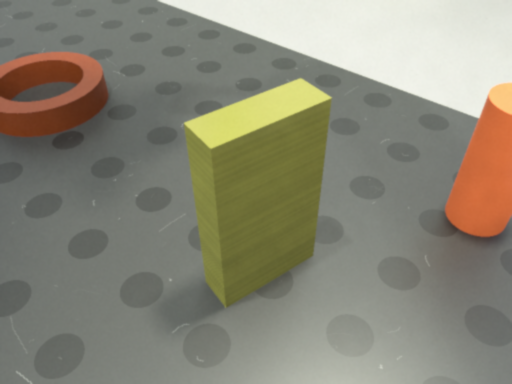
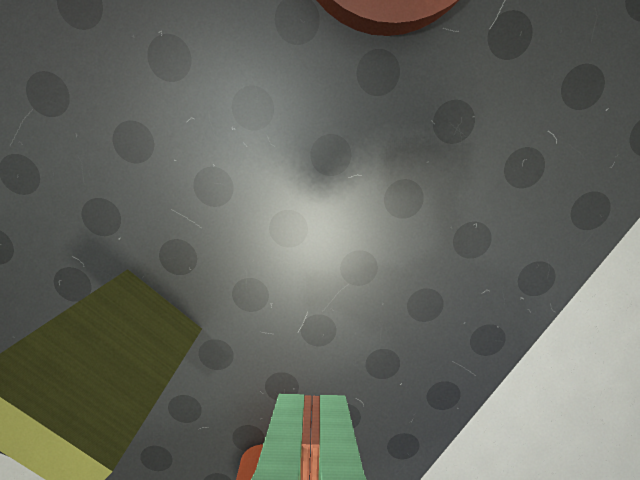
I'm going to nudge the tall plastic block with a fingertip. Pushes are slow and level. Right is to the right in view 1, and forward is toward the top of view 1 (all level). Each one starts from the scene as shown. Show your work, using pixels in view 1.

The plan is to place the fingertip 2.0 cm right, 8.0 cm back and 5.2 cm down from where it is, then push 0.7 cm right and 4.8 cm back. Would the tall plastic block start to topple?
Center of mass: [260, 201]
Path: [247, 81] to [262, 134]
The push is 10.7 cm up, and the edge of the base is 1.3 cm past the center of mass.
Tipping takes table friction over about 0.1, and most tables have more.
Answer: Yes

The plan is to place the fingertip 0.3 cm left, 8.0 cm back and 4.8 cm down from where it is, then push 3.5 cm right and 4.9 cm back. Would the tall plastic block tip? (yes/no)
Center of mass: [260, 201]
Path: [203, 75] to [270, 128]
The push is 11.1 cm up, and the edge of the base is 1.1 cm past the center of mass.
Tipping takes table friction over about 0.1, and most tables have more.
Answer: yes
